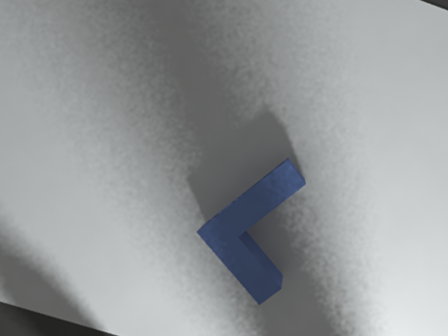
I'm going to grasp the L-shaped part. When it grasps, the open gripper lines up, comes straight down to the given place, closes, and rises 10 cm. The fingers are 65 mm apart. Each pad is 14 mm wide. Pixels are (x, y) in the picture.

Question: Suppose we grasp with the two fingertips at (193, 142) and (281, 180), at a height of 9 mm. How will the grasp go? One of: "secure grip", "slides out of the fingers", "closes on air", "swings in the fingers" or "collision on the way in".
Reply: collision on the way in
